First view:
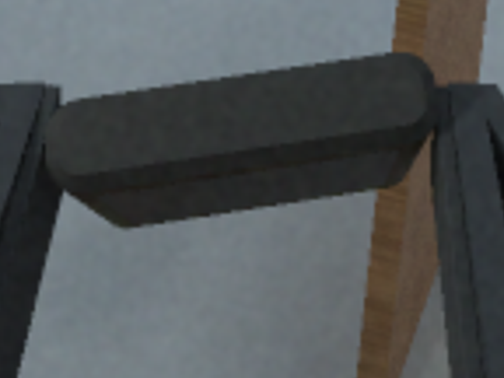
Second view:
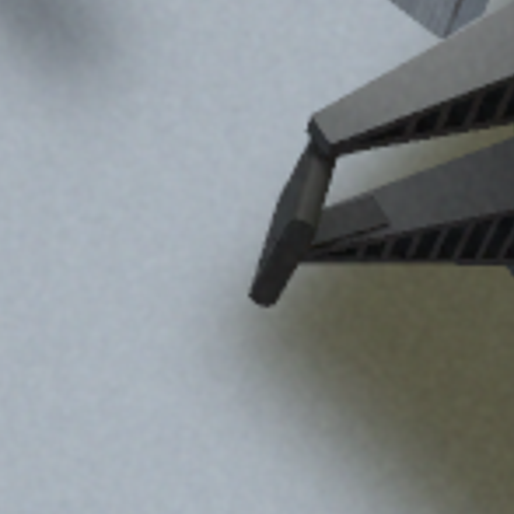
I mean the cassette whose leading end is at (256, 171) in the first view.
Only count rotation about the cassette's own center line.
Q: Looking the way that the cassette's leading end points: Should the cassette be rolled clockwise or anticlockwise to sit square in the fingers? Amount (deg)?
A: 8° clockwise

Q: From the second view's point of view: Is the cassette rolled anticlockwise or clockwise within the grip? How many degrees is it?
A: 8° clockwise

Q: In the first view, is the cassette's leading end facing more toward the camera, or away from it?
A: Away
